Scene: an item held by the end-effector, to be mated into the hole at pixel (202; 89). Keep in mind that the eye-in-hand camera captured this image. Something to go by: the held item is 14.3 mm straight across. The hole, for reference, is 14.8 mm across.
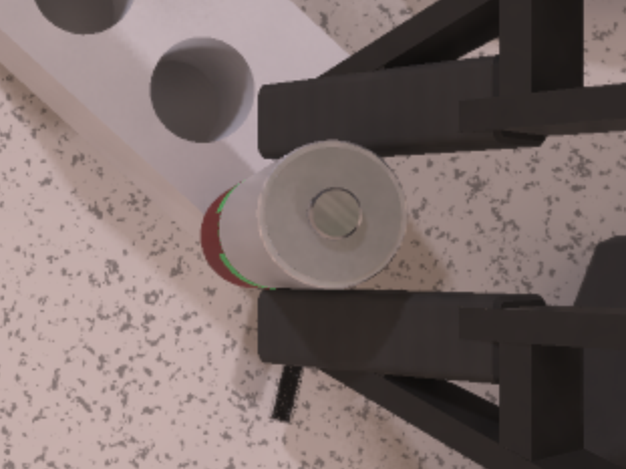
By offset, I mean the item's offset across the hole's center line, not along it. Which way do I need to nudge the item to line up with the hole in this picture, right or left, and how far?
Left, 6.2 mm

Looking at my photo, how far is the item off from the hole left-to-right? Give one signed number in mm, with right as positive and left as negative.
+6.2 mm

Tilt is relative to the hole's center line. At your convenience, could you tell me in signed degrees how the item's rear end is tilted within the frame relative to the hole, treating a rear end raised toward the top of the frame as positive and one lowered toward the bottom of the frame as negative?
+1.8°

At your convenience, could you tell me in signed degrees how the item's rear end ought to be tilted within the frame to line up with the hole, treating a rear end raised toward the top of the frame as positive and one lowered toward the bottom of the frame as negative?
-1.8°

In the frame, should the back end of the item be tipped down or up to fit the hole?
down

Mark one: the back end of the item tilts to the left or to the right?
left

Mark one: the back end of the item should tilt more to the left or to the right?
right

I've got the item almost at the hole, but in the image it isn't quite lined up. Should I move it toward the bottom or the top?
top

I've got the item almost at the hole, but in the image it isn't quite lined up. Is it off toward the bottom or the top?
bottom
